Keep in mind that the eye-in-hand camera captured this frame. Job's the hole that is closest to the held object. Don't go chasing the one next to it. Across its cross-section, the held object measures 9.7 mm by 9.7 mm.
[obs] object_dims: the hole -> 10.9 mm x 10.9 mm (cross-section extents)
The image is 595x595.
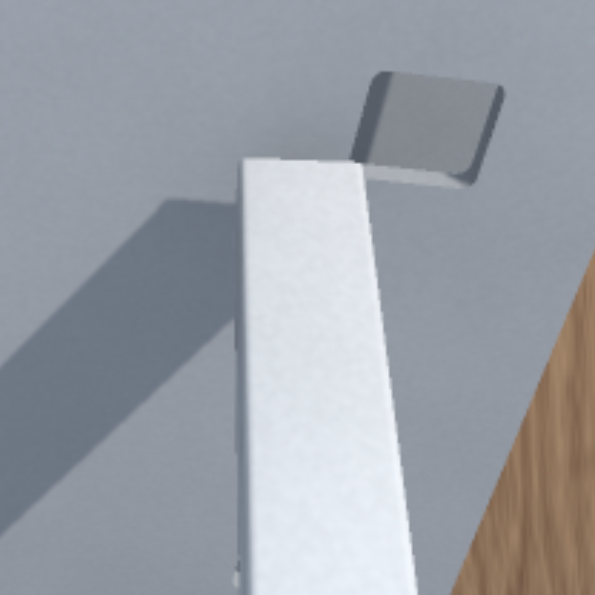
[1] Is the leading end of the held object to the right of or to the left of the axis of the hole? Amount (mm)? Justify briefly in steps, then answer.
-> Tip at (296, 202), hole at (425, 131)
Gap along the axis ≈ 3.4 mm
Pushed straight in, it lands at (291, 174)
Its miss has a component of 139.5 px to the left
Scale that way ≈ 12.26 px/mm
Offset = 139.5 / 12.26 = 11.4 mm
Answer: 11.4 mm left
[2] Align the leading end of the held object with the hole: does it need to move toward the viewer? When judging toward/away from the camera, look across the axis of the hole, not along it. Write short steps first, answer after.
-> Tip at (296, 202), hole at (425, 131)
Gap along the axis ≈ 3.4 mm
Pushed straight in, it lands at (291, 174)
Its miss has a component of 15.5 px away from the viewer
Scale that way ≈ 9.5 px/mm
Offset = 15.5 / 9.5 = 1.6 mm
Answer: Yes
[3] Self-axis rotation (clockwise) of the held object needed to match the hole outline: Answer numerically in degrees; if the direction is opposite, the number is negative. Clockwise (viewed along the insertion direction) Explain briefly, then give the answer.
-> Across its tip, its midline runs from (235, 199) to (357, 204)
Matched to the hole, that would run from (236, 194) to (355, 209)
So it's rolled about 8° anticlockwise
Answer: 8
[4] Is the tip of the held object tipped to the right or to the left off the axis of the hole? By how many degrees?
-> 5 degrees right
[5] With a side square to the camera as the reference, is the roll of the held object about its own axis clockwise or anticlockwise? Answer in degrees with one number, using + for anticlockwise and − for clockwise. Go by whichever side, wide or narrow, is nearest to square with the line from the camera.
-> -7
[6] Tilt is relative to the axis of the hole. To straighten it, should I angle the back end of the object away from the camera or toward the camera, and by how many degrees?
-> Toward the camera, 6 degrees
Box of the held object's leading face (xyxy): [233, 157, 363, 244]
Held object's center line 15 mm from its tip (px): (307, 365)
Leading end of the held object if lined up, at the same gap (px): (433, 158)
